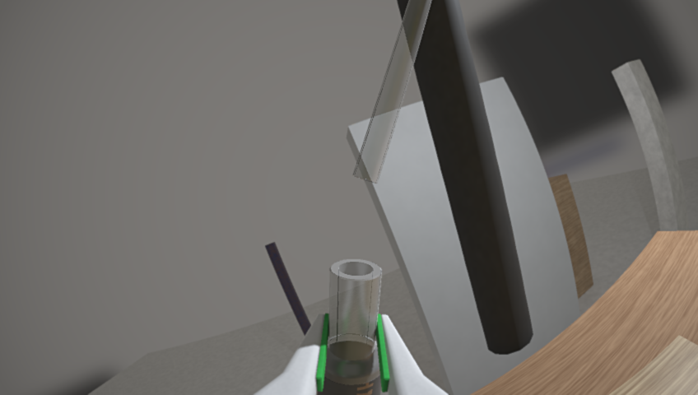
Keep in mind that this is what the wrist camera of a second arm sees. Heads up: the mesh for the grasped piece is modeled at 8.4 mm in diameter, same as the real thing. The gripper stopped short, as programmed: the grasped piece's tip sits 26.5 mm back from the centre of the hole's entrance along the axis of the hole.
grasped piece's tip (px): (364, 179)
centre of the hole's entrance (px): (355, 268)
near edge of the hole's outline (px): (355, 275)
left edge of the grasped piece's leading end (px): (352, 175)
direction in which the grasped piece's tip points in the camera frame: [-0.31, 0.95, 0.02]
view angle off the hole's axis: 66°
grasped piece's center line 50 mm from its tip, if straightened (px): (369, 29)
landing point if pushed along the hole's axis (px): (361, 257)
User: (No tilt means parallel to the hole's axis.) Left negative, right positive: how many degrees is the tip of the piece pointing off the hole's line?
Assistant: -15°
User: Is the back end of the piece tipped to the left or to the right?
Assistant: right
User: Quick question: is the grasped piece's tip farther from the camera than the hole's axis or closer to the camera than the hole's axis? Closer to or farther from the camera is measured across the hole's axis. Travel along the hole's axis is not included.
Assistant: farther
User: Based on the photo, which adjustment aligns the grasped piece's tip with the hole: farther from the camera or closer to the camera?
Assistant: closer
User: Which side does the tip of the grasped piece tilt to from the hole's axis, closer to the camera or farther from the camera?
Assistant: closer
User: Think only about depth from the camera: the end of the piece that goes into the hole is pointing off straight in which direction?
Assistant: Toward the camera
